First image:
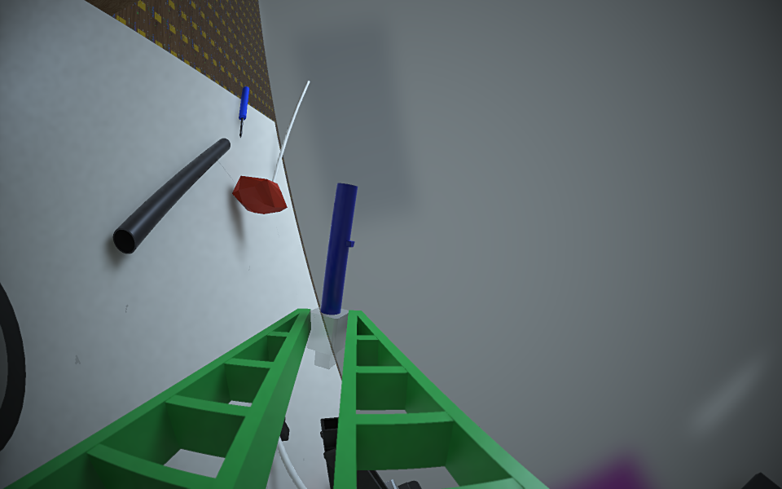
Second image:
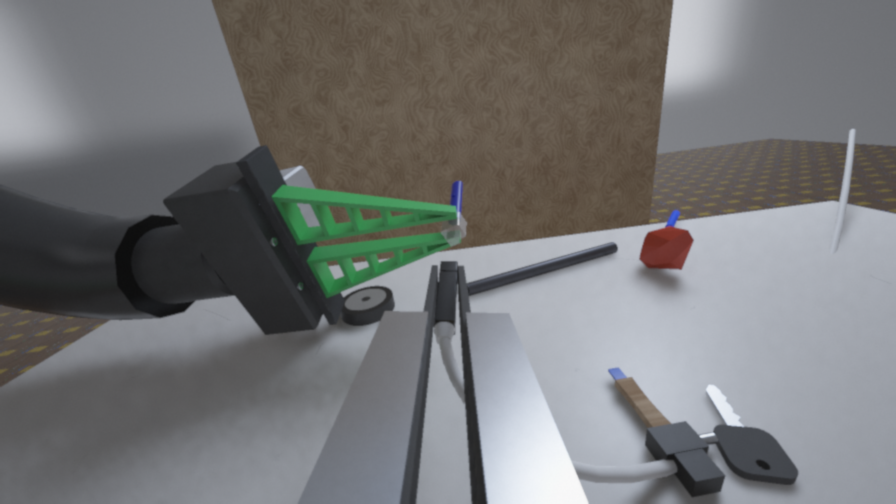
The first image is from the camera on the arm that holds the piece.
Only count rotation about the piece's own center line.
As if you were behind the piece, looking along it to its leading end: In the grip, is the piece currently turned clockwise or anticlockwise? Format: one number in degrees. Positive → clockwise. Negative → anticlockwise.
20.7
